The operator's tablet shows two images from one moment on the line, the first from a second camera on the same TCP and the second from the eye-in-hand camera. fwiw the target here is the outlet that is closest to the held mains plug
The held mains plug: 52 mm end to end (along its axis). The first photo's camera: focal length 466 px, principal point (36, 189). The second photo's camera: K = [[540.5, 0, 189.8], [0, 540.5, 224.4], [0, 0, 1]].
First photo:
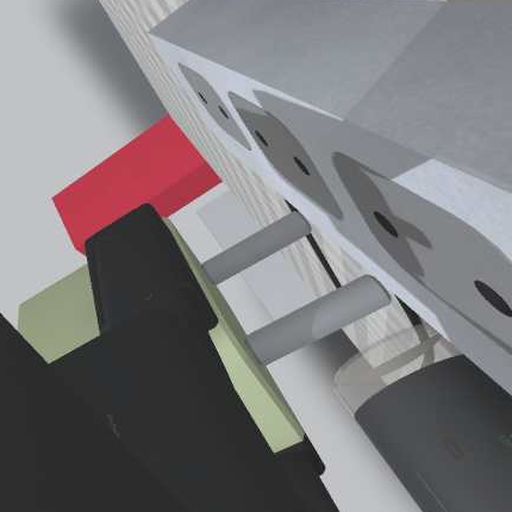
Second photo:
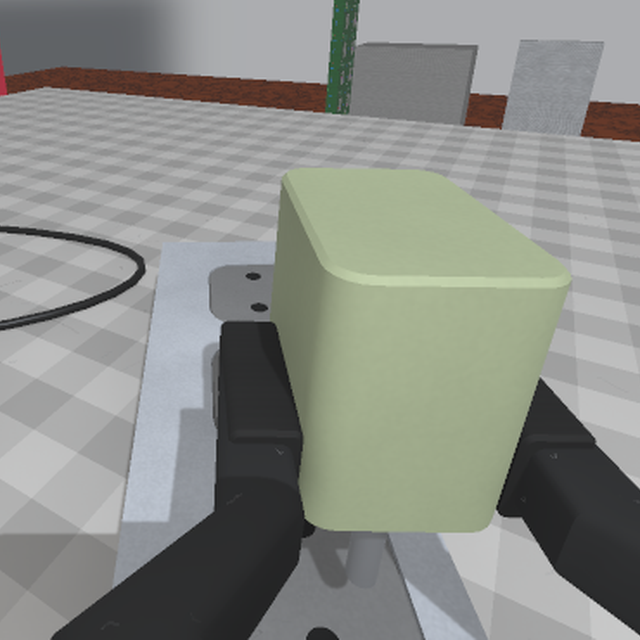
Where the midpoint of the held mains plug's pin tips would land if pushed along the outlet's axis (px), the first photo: (396, 216)
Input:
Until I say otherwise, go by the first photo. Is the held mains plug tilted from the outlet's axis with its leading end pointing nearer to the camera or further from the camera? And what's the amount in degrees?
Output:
1° further
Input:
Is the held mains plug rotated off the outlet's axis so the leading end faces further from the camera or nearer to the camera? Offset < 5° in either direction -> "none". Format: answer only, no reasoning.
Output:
none
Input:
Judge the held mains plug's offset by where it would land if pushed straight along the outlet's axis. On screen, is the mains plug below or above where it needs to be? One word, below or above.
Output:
above
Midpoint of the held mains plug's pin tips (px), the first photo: (338, 249)
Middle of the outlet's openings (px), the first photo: (432, 256)
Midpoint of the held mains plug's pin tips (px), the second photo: (343, 515)
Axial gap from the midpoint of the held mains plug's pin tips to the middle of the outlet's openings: 8.9 mm
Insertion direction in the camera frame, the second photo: [0.02, 0.92, 0.39]
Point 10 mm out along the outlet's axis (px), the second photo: (315, 535)
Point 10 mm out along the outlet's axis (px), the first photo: (363, 293)
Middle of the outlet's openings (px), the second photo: (311, 578)
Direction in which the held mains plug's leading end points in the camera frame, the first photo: [0.80, -0.55, -0.24]
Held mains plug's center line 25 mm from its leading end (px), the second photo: (365, 389)
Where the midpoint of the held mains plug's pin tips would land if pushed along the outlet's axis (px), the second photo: (338, 554)
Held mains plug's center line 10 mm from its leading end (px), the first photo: (275, 282)
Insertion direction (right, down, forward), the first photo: [0.78, -0.57, -0.25]
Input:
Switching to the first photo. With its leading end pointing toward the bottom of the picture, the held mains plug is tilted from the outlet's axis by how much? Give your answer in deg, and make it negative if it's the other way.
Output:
1
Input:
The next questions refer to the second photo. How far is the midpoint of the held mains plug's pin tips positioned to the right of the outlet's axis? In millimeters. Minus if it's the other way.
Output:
3.7
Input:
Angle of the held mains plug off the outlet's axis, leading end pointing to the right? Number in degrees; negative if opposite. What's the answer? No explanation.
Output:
-2
